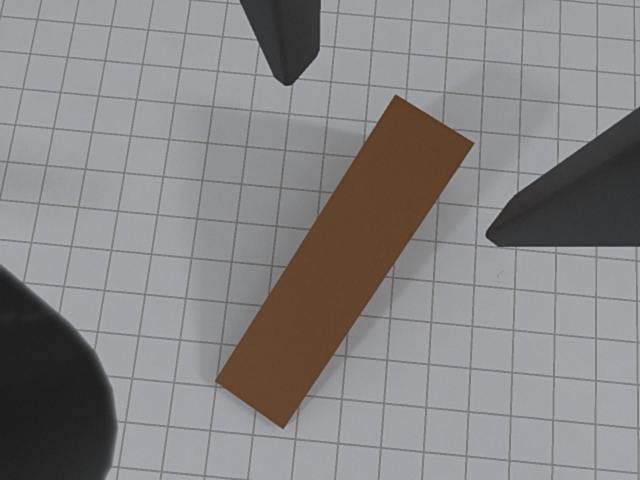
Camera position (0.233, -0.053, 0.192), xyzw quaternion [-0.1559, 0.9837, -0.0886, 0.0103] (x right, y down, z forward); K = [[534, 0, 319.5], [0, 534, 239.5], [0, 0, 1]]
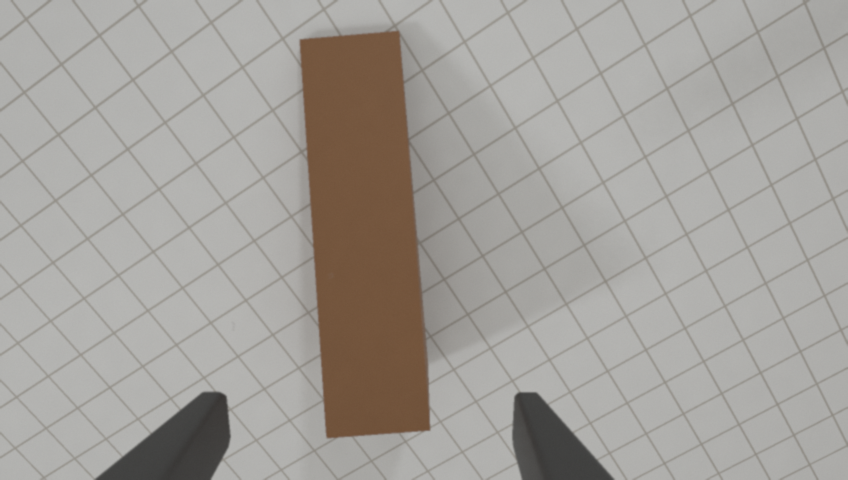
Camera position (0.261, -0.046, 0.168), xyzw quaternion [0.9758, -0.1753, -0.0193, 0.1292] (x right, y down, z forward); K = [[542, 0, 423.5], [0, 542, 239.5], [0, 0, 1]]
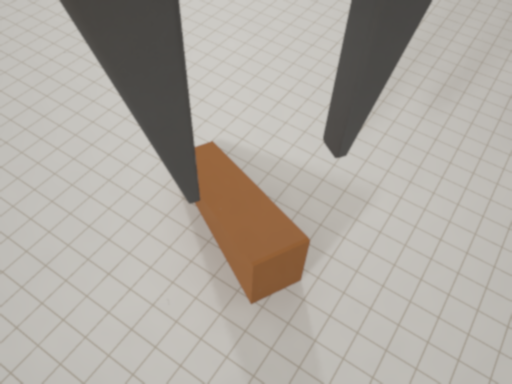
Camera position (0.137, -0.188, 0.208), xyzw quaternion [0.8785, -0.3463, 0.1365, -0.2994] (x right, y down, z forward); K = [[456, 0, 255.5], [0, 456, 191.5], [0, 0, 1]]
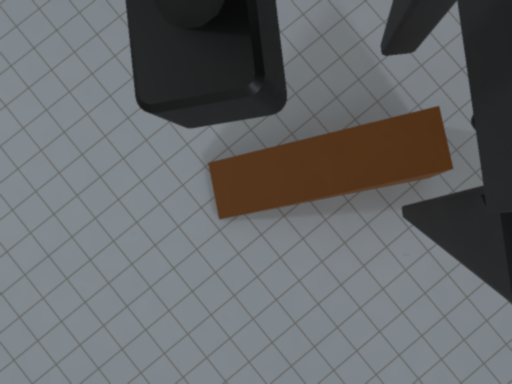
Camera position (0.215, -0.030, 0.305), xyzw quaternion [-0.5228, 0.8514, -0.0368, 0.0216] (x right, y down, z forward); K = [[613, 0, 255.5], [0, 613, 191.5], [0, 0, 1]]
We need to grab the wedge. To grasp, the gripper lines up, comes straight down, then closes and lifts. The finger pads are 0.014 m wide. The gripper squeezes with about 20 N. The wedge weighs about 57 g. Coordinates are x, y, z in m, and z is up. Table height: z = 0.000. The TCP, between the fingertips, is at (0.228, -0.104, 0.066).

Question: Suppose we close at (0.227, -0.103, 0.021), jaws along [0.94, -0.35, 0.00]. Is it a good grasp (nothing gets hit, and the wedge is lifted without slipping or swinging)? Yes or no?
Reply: Yes
